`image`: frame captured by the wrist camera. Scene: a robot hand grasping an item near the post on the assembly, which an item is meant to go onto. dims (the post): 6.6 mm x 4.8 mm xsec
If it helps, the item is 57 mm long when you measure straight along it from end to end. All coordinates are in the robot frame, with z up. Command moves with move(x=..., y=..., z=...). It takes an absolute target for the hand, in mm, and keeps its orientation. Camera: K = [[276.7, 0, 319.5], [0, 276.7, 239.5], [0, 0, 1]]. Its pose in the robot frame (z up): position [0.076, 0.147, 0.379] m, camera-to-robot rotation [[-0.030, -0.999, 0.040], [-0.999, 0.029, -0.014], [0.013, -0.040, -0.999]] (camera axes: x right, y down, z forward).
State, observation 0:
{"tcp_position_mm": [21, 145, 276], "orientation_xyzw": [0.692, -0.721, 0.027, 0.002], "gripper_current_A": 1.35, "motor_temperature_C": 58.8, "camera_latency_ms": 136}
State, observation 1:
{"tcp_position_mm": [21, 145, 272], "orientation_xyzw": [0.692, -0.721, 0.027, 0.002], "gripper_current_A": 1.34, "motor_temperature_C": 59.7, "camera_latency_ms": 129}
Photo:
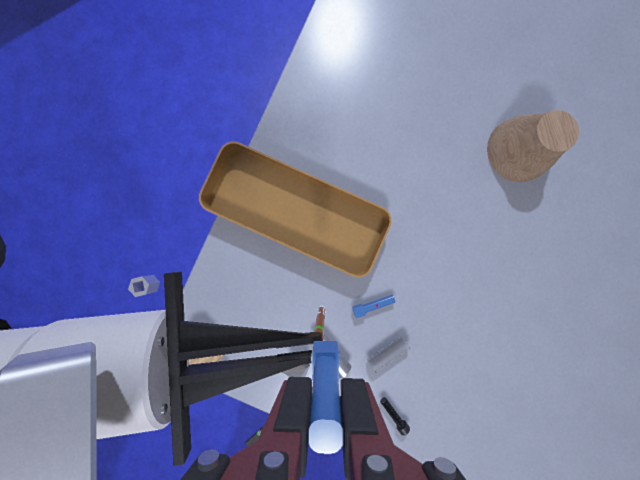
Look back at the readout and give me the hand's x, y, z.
[21, 145, 272]
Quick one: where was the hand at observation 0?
[21, 145, 276]
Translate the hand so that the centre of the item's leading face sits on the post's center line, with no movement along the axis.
move(x=17, y=150, z=272)
